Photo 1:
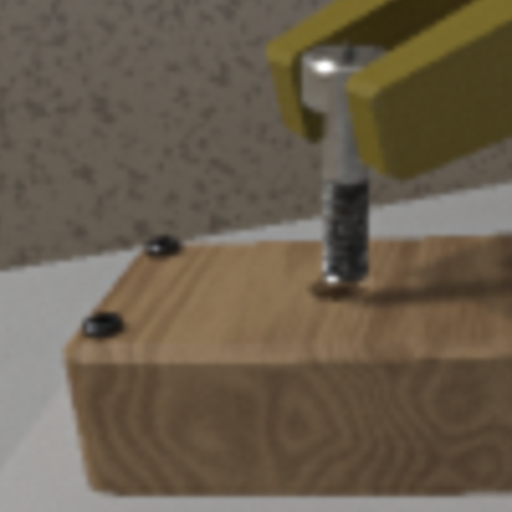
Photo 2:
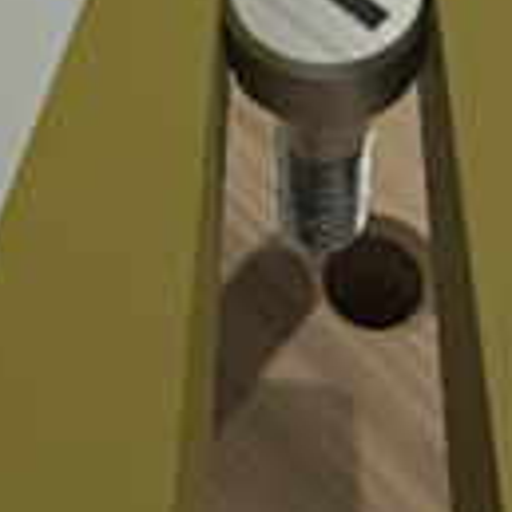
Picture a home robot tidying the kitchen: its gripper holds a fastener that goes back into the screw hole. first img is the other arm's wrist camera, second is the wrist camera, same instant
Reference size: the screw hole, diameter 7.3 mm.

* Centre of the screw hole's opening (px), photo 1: (344, 287)
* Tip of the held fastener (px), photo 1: (345, 275)
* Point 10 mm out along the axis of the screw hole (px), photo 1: (337, 214)
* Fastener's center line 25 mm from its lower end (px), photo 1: (348, 84)
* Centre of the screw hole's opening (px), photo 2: (375, 274)
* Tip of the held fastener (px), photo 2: (321, 215)
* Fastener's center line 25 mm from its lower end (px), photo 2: (325, 17)
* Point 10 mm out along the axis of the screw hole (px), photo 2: (397, 204)
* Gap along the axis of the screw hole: 3 mm
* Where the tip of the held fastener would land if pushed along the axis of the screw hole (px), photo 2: (316, 238)
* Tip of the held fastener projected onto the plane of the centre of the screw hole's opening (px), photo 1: (347, 300)
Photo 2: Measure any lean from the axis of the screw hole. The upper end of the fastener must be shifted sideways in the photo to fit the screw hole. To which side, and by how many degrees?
Right, 5°
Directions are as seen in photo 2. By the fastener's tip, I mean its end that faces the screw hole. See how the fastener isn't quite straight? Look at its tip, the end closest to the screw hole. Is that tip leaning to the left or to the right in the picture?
Right
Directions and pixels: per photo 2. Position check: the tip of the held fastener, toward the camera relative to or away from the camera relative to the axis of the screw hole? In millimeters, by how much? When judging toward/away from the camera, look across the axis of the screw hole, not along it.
Away, 1 mm
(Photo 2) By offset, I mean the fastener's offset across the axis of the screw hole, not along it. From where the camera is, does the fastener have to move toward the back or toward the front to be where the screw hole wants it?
front
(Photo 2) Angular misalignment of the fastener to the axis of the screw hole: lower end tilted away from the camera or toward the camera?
Away
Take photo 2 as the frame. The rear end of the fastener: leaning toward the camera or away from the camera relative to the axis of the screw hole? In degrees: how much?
Toward, 4 degrees
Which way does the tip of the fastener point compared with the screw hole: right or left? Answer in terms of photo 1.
Left
